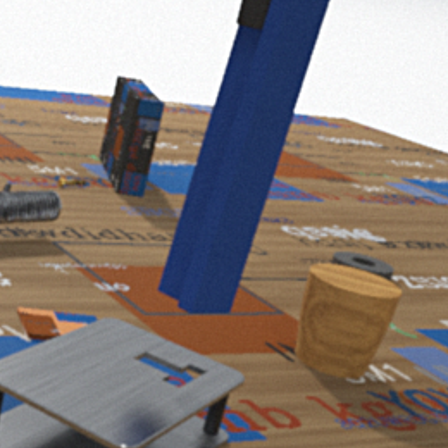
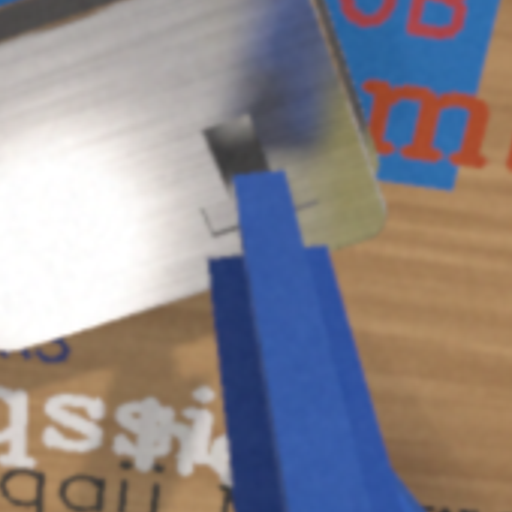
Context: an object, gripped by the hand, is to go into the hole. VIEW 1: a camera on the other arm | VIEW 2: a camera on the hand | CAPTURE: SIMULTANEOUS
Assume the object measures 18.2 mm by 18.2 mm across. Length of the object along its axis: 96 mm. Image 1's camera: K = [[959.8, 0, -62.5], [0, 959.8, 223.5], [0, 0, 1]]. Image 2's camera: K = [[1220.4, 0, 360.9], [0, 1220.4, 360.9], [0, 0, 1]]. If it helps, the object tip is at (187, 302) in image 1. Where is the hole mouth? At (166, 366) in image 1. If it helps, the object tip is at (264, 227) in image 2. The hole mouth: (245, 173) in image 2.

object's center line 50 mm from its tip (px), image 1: (236, 142)
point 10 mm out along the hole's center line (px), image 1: (173, 337)
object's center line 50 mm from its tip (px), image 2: (303, 422)
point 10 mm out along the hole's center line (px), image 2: (244, 200)
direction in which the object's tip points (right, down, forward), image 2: [-0.16, -0.54, 0.83]
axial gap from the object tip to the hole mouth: 21 mm
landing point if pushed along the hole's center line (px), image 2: (265, 166)
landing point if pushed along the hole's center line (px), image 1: (171, 364)
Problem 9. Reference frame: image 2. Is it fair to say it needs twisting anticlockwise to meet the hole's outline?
Yes
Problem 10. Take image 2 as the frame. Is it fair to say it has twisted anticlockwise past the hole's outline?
No
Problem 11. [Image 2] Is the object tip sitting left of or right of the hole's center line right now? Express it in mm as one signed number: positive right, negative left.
3
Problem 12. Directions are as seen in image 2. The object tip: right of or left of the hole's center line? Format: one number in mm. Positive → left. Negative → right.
-3
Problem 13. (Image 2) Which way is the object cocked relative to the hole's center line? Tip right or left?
left
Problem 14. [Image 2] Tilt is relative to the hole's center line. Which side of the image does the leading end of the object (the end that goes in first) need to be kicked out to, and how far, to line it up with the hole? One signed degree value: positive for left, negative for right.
-5.5°
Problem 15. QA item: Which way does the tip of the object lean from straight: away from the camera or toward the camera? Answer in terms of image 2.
The tip leans 1.6° away from the camera.
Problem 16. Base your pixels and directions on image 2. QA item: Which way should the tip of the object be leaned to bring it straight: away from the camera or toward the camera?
The tip should be leaned 1.6° toward the camera.
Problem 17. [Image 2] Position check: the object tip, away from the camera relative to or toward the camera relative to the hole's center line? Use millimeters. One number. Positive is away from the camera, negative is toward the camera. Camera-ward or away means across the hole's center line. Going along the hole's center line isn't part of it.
-1
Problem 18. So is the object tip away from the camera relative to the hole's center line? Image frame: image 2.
no
